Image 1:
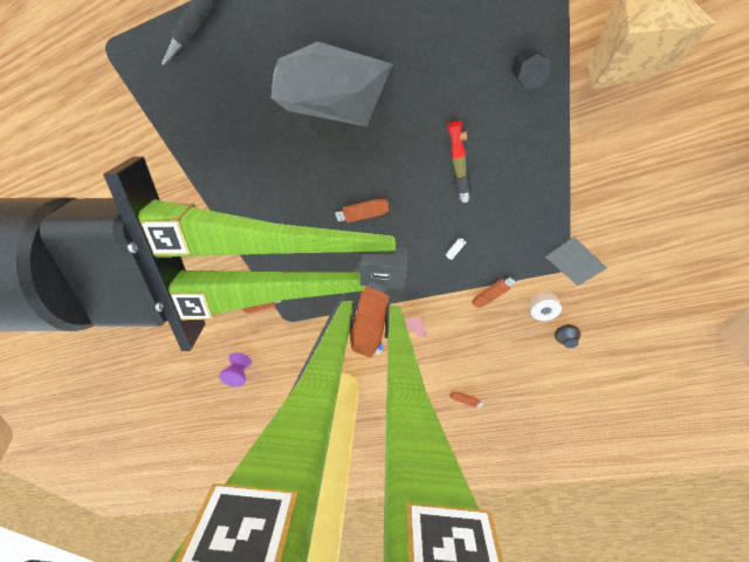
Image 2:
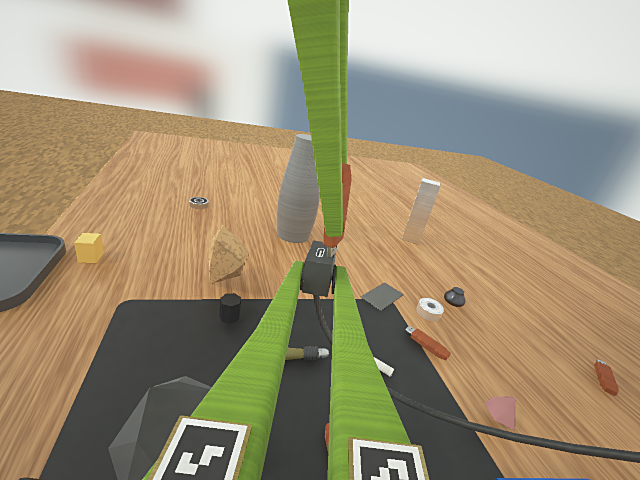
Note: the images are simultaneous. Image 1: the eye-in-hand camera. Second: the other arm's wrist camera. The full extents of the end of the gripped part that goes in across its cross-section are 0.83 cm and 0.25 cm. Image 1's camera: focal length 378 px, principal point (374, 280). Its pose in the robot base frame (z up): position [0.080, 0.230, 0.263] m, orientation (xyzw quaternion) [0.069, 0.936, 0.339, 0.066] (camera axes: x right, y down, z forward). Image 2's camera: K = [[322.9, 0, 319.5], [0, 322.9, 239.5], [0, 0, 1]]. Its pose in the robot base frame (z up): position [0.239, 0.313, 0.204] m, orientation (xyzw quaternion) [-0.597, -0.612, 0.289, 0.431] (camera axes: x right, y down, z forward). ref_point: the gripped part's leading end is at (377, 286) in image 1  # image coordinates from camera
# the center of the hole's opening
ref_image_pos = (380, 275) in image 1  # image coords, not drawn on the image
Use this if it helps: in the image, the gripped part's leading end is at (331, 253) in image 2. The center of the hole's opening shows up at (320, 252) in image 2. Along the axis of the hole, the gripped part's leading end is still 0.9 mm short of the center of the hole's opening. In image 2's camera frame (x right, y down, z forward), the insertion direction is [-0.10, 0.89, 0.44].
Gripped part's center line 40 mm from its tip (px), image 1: (364, 346)

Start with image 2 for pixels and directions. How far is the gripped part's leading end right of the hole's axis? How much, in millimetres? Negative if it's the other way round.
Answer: 5.4

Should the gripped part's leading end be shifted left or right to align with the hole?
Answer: Left

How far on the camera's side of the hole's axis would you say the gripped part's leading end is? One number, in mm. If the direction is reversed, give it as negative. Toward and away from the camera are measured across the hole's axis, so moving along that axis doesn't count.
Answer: 1.5

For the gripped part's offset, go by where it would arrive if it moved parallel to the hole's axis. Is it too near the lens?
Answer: Yes

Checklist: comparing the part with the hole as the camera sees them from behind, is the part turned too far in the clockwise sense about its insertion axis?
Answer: Yes
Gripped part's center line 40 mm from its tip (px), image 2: (341, 172)

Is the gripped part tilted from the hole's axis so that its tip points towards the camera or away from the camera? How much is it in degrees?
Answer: Away, 4.5°

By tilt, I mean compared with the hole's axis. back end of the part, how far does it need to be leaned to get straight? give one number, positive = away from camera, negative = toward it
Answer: +4.5°
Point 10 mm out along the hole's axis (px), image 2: (322, 233)
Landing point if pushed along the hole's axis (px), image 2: (331, 255)

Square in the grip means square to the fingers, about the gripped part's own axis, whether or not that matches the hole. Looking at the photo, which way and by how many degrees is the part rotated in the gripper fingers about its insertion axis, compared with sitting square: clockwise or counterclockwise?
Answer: clockwise, 17.0°

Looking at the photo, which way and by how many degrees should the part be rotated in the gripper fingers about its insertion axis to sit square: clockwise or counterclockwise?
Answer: counterclockwise, 17.0°
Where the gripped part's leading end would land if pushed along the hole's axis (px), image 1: (377, 285)

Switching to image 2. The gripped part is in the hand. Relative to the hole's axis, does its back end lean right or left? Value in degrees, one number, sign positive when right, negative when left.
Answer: -0.5
